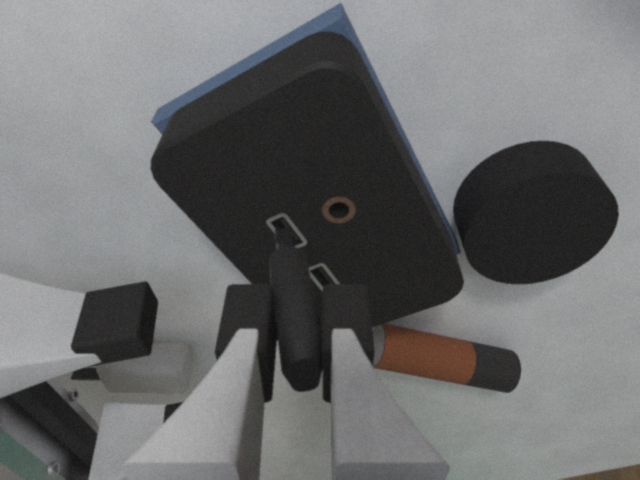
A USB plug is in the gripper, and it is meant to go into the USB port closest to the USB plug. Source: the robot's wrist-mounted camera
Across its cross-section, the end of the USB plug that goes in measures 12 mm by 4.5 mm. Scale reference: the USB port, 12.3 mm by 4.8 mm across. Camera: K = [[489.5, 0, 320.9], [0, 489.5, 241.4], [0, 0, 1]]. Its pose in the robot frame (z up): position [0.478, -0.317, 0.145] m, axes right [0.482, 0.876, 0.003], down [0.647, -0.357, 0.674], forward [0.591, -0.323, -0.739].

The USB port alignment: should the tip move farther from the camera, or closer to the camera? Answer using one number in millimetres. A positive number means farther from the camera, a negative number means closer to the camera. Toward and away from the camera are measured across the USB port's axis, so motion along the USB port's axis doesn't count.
5

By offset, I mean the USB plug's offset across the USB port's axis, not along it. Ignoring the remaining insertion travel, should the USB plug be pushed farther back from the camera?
Yes.

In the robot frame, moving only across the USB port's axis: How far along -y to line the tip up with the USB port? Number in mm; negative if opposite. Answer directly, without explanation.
2

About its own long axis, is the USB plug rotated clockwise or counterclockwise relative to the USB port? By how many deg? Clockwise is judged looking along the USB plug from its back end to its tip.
Clockwise, 28.8°

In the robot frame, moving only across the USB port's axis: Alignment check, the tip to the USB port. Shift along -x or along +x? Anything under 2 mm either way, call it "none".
+x

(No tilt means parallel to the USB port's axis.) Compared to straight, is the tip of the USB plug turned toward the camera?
No

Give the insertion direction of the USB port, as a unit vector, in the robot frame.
[0.00, 0.00, -1.00]

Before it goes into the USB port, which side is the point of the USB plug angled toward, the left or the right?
It's angled toward the left.

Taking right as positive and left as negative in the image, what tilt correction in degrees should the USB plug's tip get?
8.8°
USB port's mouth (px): [287, 232]
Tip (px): [283, 244]
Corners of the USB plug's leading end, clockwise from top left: [274, 228], [290, 227], [292, 259], [277, 261]
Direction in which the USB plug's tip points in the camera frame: [-0.16, -0.62, 0.77]
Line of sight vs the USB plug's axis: 39.1°
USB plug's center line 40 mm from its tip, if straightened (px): [273, 365]
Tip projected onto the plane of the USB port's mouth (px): [285, 219]
